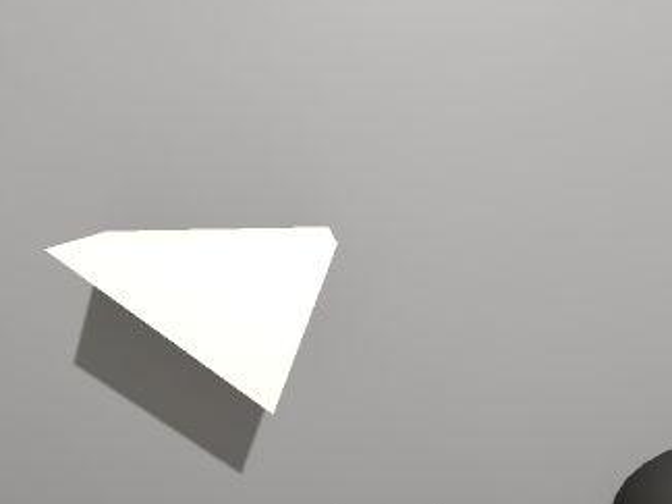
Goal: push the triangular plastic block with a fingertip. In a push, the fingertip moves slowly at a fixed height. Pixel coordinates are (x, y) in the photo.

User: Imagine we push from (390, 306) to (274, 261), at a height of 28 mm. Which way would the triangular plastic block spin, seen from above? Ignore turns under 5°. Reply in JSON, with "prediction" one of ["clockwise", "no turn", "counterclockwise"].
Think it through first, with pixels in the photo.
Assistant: In the photo, it goes mostly left.
The center of mass is at (231, 291). Projected to the push's height, it's at (225, 301).
The push's line passes above the center of mass.
Pushing left, above the center of mass, turns it counterclockwise.
Answer: {"prediction": "counterclockwise"}
